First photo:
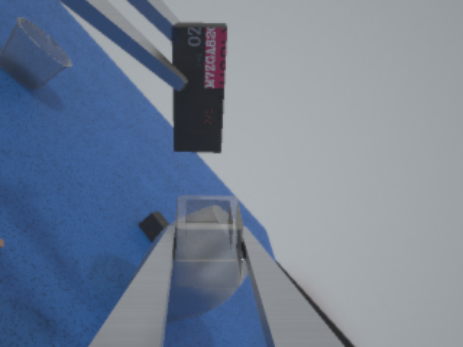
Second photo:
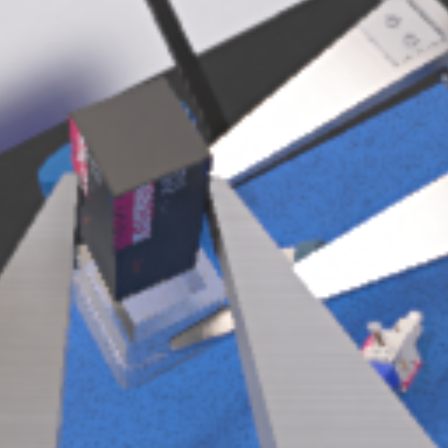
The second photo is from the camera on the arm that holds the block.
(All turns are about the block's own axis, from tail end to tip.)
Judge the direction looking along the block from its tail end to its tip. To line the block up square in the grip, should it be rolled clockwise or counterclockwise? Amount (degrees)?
clockwise, 25 degrees
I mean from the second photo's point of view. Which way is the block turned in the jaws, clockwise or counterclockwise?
counterclockwise
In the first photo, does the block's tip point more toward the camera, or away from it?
away
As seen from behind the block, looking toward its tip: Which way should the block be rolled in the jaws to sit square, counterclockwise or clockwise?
clockwise
